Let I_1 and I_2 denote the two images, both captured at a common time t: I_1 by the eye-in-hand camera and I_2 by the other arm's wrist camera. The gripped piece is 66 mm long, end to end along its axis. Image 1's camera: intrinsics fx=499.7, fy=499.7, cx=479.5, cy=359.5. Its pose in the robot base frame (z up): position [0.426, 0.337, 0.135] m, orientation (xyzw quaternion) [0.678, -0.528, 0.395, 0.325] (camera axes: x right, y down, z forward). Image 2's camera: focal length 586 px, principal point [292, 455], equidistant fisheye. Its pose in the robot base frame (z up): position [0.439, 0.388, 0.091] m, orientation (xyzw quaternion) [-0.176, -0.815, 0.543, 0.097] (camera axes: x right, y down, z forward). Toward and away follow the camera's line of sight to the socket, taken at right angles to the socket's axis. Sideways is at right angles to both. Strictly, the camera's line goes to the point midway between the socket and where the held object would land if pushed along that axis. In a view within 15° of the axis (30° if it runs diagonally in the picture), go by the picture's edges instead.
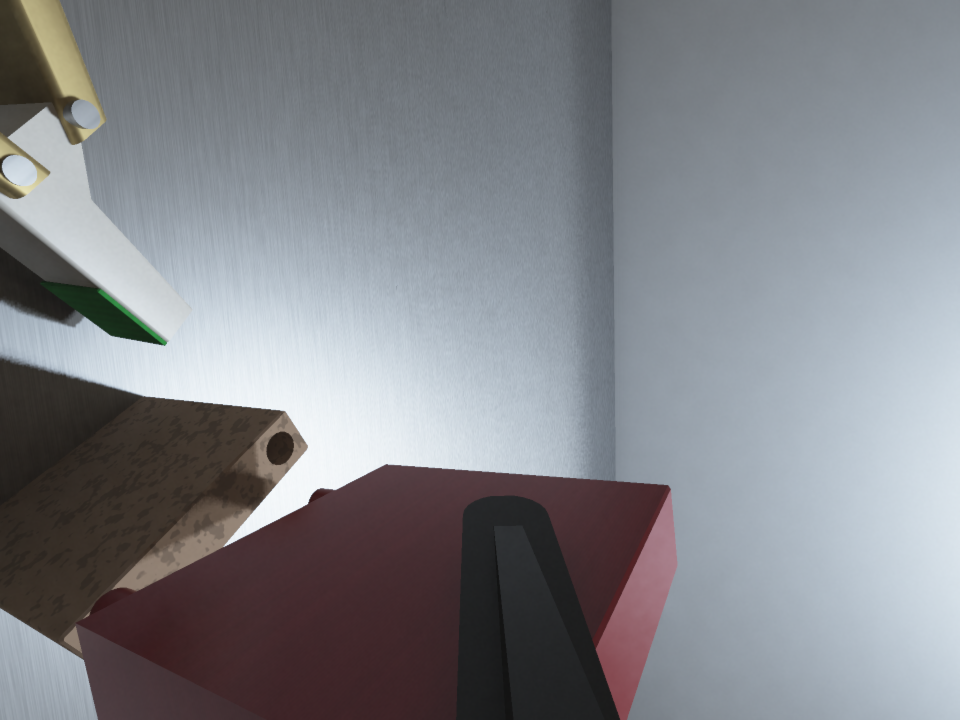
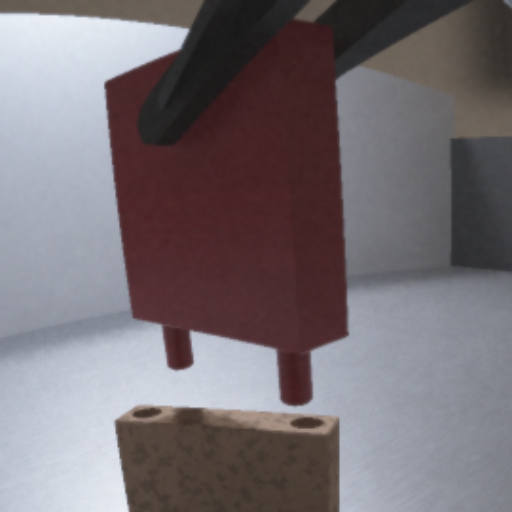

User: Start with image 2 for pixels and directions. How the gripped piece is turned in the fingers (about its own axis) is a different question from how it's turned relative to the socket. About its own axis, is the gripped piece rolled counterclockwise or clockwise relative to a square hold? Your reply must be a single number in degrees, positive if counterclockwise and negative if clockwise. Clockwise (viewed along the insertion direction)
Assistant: 0

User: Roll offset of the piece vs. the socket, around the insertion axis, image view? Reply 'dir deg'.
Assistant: cw 28

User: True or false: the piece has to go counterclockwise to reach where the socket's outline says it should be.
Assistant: True.

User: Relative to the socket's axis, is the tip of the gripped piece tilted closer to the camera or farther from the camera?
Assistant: Farther

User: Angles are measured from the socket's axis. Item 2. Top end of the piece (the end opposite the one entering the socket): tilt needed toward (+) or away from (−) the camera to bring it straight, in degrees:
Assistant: -4°

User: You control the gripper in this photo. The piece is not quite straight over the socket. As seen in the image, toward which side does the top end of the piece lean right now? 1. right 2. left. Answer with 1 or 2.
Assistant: 2

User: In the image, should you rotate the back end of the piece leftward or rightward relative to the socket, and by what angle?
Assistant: Rightward, 2°

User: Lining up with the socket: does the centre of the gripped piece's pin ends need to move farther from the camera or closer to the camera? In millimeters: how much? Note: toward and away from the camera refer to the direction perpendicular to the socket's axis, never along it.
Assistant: 0.5 mm closer
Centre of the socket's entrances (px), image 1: [211, 523]
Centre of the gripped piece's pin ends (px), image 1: [234, 547]
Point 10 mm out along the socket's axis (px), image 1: [249, 533]
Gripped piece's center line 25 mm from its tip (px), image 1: [339, 572]
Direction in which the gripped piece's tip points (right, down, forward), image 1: [-0.85, 0.05, 0.52]
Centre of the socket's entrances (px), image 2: [222, 417]
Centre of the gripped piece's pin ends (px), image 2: [232, 381]
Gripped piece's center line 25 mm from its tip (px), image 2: [219, 261]
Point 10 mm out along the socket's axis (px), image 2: [219, 371]
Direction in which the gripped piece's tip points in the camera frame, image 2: [0.07, 0.88, 0.46]
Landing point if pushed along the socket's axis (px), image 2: [235, 415]
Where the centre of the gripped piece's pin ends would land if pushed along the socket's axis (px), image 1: [207, 538]
